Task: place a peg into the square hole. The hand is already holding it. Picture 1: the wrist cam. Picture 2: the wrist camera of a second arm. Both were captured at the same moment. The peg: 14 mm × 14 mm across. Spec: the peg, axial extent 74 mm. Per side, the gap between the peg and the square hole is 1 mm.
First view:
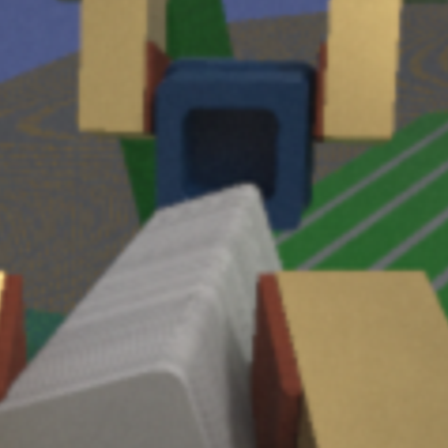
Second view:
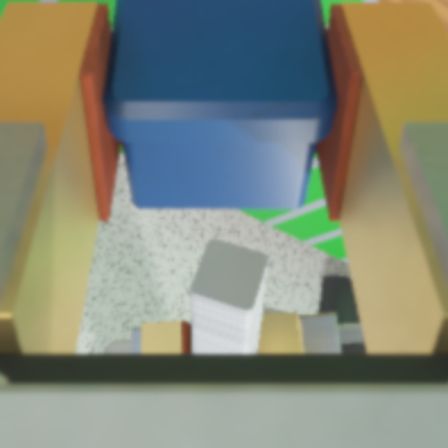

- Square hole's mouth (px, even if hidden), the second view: (217, 138)
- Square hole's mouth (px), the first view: (229, 156)
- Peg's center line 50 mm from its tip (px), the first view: (161, 374)
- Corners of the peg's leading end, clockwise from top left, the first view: (149, 213), (255, 180), (287, 286), (182, 315)
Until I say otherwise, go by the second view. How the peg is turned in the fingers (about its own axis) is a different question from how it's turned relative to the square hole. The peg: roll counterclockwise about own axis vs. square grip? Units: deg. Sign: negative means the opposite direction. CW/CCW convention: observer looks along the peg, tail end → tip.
+18
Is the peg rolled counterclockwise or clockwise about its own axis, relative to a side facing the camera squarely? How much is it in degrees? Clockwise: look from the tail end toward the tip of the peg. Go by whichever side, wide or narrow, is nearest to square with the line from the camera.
Counterclockwise, 15°
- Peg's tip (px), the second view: (230, 273)
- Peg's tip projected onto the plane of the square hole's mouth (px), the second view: (237, 124)
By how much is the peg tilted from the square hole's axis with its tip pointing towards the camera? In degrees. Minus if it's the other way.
-2
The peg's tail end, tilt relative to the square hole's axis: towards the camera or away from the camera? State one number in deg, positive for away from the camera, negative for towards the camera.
-2
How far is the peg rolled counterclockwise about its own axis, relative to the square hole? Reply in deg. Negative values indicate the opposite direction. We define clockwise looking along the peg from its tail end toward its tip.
+19
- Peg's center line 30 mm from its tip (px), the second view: (227, 333)
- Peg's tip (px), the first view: (218, 249)
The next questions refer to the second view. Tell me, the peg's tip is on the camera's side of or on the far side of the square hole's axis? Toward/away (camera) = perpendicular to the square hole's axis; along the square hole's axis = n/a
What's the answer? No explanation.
Far side
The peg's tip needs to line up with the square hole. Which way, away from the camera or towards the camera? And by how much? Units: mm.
Towards, 2.9 mm
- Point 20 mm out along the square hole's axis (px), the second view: (216, 205)
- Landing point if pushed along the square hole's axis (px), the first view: (247, 173)
